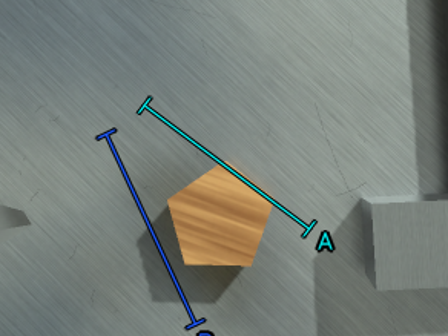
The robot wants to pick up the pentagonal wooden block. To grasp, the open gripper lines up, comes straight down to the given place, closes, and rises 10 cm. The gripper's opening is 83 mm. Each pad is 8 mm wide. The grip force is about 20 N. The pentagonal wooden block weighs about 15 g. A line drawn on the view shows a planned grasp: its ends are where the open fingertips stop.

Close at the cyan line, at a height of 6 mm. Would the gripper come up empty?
No.
